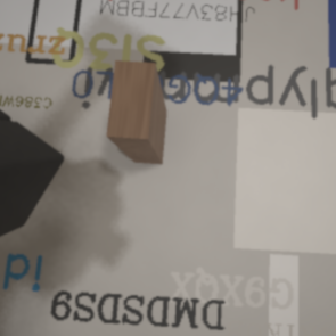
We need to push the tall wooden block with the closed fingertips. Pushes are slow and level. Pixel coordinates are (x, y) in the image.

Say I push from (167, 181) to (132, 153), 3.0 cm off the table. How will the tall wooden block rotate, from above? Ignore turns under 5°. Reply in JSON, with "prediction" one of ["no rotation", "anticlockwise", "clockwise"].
{"prediction": "clockwise"}
